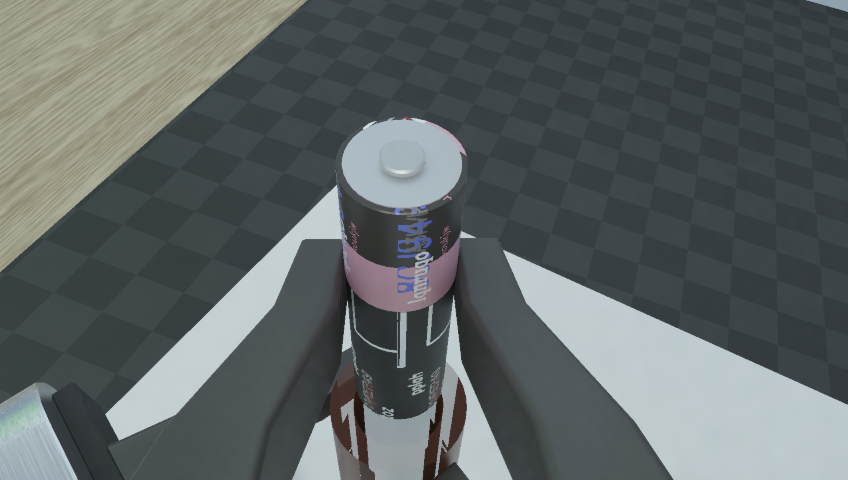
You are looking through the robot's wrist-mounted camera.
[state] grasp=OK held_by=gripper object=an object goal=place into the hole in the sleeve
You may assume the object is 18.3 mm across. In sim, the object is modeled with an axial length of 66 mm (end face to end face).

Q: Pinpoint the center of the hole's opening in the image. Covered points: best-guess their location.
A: (398, 403)

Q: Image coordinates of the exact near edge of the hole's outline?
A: (398, 447)

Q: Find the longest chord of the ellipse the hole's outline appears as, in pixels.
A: 90

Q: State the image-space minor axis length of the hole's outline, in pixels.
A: 83

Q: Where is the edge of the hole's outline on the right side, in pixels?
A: (443, 404)

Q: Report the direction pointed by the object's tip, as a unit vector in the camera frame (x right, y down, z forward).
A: [-0.03, 0.61, 0.79]

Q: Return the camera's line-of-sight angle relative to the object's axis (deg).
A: 27

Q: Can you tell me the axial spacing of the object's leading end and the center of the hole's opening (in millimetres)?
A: 17

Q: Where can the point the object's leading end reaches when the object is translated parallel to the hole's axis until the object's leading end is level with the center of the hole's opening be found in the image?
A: (398, 414)

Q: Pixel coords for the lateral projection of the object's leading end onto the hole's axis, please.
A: (398, 367)

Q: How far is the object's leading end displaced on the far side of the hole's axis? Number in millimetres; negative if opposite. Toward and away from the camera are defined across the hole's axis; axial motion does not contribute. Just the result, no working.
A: -2

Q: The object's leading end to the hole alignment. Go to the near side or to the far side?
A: far side

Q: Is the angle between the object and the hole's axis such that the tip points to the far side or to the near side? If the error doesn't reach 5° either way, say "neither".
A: neither

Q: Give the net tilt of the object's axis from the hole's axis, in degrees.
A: 0
